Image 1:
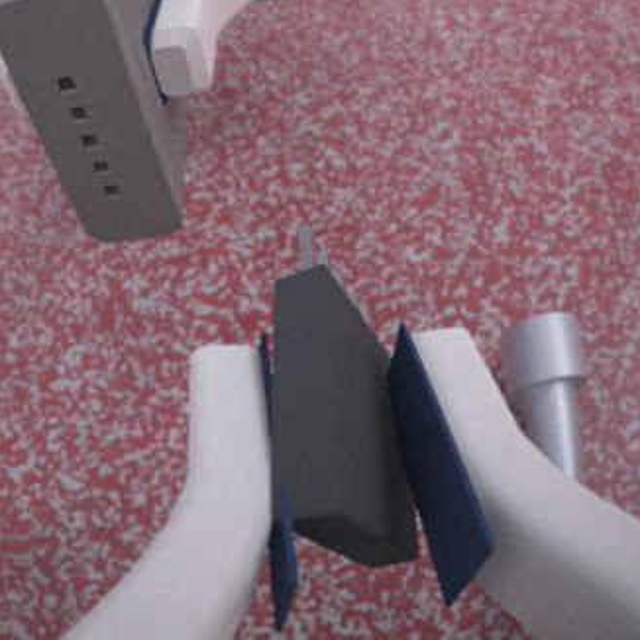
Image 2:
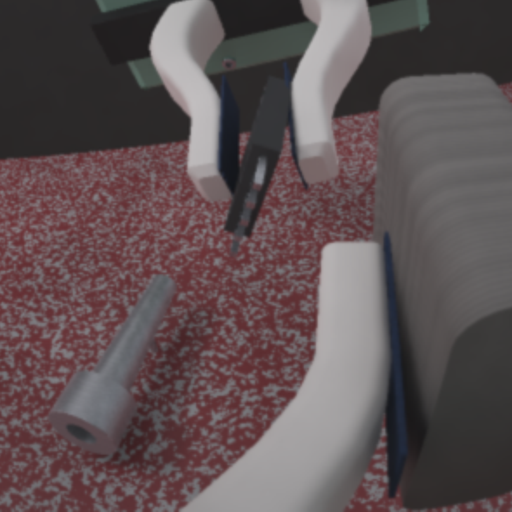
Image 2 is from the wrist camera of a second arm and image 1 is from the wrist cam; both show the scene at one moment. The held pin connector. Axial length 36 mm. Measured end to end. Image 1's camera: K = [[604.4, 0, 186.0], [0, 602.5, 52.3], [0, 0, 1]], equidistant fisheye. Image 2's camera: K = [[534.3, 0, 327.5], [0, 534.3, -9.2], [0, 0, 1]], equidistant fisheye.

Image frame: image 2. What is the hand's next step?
Swing the held pin connector's back end 5° left and 2° away from the camera, pivoting on its leading end. Turn it 19° clockwise, as seen from its back end. Move the held pin connector 3.21 cm right and 1.38 cm towards the camera. Then push it straight in.

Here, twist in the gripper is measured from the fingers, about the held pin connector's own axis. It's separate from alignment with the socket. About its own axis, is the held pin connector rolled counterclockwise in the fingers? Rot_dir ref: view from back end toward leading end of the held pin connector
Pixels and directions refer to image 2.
Yes
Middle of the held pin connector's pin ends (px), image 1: (338, 275)
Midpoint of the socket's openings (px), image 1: (89, 142)
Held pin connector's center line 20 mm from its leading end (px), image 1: (349, 409)
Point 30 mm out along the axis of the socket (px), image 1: (53, 316)
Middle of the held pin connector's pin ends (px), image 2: (244, 222)
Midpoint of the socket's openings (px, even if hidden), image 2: (433, 214)
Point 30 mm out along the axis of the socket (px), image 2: (399, 118)
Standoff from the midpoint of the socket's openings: 1.78 cm
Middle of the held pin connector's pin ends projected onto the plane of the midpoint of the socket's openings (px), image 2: (237, 290)
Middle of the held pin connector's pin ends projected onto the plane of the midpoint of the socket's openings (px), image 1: (318, 183)

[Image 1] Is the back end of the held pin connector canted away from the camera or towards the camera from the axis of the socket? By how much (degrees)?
2° towards

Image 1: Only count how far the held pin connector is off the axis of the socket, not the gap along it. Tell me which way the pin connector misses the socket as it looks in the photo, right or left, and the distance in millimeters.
Right, 33.6 millimeters
